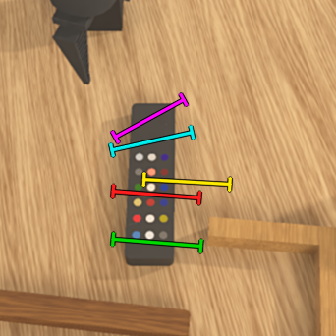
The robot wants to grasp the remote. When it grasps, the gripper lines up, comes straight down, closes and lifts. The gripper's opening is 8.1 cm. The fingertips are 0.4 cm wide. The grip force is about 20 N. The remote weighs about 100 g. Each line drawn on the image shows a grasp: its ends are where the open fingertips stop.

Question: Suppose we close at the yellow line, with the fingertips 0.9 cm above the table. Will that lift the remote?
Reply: No
